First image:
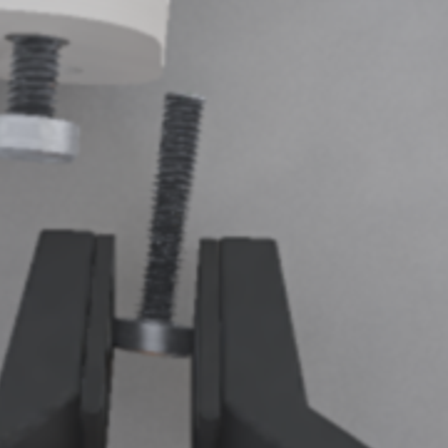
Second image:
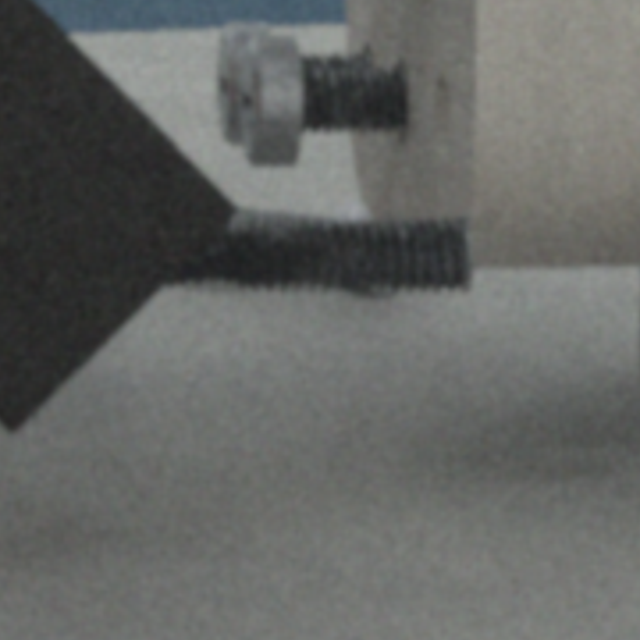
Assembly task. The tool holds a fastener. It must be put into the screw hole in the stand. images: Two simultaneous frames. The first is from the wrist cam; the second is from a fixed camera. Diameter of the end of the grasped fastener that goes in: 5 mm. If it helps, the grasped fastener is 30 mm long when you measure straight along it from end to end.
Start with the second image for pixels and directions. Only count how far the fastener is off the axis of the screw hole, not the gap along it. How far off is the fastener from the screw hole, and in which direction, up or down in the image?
9 mm down

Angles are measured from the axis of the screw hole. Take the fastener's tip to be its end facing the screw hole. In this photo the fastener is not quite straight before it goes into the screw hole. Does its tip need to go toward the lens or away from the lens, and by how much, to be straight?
Away from the lens, 3°

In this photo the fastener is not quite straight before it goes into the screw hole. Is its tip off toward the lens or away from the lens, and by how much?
Toward the lens, 3°

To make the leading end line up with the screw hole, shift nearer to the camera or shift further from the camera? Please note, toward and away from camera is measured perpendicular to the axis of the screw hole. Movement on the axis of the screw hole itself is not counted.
Further

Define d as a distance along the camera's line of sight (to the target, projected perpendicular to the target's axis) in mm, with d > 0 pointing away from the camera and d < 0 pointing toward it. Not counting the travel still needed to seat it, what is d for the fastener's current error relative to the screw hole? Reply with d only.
-14
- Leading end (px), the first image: (185, 95)
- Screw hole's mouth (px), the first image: (53, 68)
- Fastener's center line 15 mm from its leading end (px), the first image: (168, 225)
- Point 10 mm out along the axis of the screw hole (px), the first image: (46, 160)
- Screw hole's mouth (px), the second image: (442, 119)
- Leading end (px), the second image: (468, 254)
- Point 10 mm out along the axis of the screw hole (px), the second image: (293, 121)
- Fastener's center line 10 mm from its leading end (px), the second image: (308, 255)
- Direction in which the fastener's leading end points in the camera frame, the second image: [1.00, 0.00, 0.06]
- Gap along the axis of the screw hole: 1 mm
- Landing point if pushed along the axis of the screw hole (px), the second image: (482, 254)
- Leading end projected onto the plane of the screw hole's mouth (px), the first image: (186, 88)
